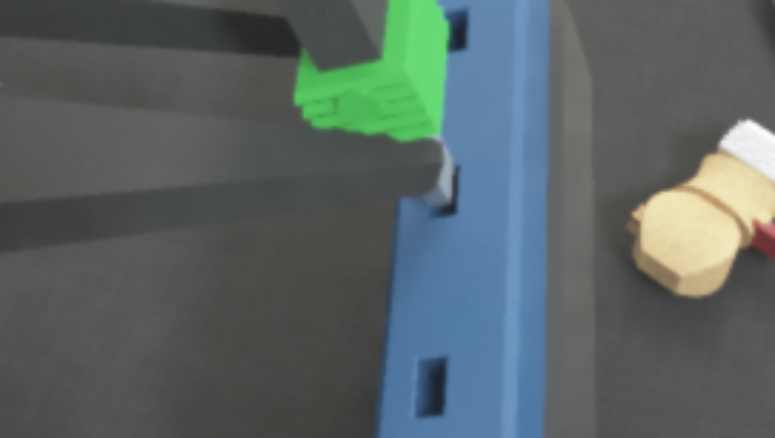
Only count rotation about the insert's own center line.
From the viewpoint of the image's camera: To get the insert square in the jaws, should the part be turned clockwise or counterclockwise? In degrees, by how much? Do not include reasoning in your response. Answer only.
counterclockwise, 10 deg
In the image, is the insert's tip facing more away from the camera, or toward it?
away
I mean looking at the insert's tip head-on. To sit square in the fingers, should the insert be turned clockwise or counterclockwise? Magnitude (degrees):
clockwise, 10 deg
